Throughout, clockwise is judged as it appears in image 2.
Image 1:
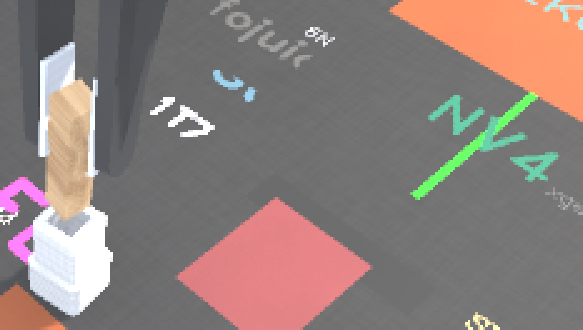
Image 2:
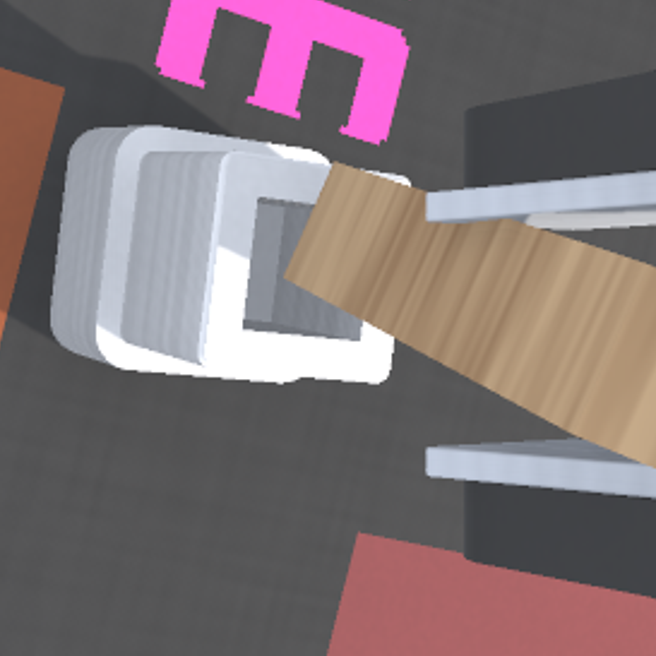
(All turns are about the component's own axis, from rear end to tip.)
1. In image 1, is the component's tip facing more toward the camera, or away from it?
Away
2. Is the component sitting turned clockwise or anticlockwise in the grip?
Clockwise
